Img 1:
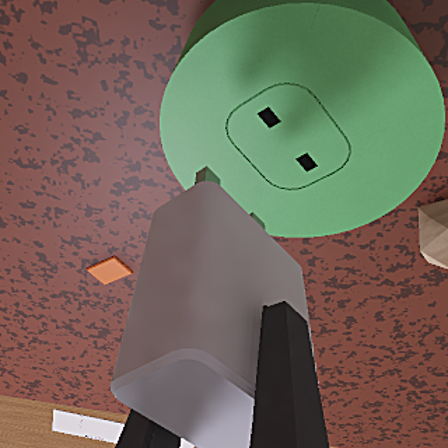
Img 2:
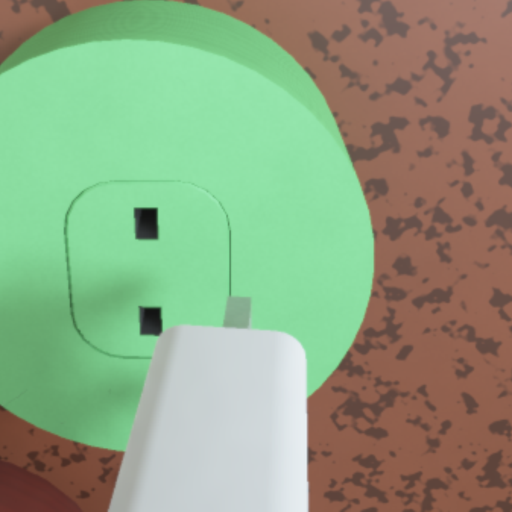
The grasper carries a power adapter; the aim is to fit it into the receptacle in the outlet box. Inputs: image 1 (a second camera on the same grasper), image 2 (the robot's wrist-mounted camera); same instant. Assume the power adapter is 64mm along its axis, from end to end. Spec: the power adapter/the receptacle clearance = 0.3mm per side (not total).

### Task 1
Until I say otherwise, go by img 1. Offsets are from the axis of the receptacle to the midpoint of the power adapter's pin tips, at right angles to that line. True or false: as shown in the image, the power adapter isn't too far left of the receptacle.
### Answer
False
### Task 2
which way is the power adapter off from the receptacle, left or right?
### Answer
left
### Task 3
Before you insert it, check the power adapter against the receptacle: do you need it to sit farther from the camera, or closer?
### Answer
Closer
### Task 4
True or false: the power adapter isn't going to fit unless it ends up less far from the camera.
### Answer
True
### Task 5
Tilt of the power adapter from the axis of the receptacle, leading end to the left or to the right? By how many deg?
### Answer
Left, 4°
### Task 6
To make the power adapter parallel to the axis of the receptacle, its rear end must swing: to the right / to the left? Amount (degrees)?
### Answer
Left, 4°
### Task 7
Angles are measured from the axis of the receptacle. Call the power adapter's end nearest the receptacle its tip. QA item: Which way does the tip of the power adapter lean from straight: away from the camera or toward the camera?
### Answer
The tip leans 3° away from the camera.
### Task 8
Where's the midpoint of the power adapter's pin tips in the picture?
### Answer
(231, 198)
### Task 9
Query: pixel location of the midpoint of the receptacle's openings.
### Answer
(288, 140)
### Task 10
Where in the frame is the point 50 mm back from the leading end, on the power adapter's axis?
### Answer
(227, 353)
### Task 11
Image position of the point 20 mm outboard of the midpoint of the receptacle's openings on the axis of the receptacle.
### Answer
(289, 180)
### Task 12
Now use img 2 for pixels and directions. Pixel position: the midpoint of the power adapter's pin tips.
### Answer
(240, 366)
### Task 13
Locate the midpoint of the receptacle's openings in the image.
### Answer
(148, 273)
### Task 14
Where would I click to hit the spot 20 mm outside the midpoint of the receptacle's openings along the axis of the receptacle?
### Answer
(138, 335)
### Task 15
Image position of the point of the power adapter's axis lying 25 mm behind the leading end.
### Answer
(227, 479)
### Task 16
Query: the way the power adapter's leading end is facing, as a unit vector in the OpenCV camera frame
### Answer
[0.15, -0.31, 0.94]
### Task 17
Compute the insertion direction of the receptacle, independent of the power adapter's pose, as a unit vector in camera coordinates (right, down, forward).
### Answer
[0.06, -0.32, 0.95]
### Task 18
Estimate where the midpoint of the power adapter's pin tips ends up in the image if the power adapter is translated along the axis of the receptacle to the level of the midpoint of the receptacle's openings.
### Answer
(237, 295)
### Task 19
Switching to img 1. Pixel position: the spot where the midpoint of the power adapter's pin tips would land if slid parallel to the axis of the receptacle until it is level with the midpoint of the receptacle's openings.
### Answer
(237, 155)
